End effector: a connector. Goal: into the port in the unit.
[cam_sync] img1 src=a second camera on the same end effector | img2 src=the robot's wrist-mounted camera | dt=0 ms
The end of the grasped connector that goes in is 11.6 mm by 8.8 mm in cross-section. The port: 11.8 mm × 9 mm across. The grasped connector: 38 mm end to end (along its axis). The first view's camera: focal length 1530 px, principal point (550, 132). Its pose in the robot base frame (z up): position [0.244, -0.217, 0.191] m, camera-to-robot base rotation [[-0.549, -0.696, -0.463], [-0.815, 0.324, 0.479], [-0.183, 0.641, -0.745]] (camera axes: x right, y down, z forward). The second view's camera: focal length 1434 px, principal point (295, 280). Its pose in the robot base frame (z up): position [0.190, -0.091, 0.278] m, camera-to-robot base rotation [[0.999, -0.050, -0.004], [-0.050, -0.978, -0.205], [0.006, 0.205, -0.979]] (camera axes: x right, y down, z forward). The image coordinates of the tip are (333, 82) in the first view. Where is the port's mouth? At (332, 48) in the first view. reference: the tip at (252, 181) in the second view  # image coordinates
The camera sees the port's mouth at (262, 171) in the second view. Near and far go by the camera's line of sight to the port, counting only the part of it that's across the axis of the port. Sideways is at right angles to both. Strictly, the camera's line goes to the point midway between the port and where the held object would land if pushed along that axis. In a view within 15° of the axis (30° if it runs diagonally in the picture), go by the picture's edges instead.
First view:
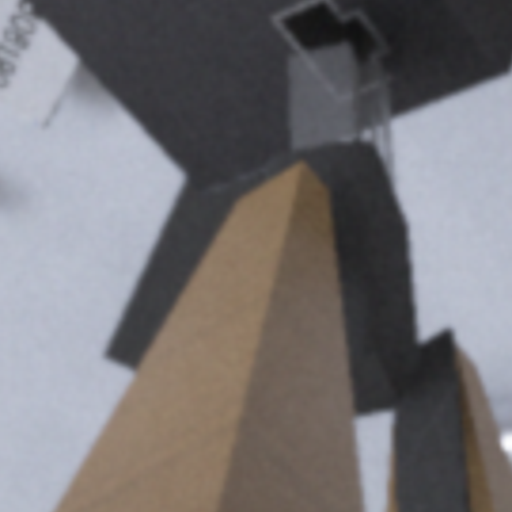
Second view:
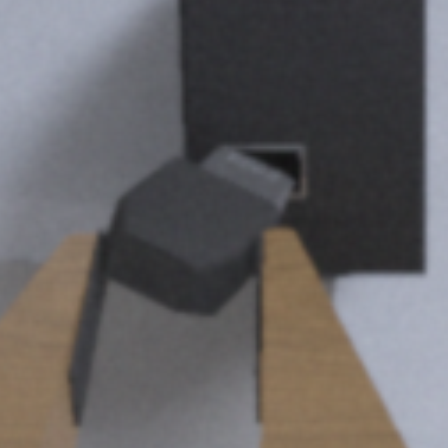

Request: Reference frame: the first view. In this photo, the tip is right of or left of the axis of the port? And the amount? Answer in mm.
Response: 1.7 mm right
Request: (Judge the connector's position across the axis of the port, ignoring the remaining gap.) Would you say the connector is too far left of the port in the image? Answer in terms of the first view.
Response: No
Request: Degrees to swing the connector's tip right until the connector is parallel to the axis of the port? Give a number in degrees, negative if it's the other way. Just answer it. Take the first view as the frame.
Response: 21
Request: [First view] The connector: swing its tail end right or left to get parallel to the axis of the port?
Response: Left
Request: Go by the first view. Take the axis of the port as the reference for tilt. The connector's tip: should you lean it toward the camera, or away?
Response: away
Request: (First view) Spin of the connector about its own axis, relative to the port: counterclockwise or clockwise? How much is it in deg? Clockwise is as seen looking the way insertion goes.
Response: 23 degrees clockwise
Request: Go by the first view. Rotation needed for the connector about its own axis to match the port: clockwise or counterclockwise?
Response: Counterclockwise
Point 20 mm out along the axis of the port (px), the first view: (275, 168)
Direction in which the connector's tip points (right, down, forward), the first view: [-0.13, -0.77, 0.62]
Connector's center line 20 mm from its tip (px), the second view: (202, 225)
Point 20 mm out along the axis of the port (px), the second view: (259, 190)
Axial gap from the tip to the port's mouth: 4.8 mm
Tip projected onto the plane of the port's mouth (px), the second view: (252, 177)
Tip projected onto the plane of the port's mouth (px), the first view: (345, 56)
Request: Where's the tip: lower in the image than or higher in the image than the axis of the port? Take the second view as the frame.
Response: Lower
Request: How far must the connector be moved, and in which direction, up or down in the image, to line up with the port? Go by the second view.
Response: 0.8 mm up
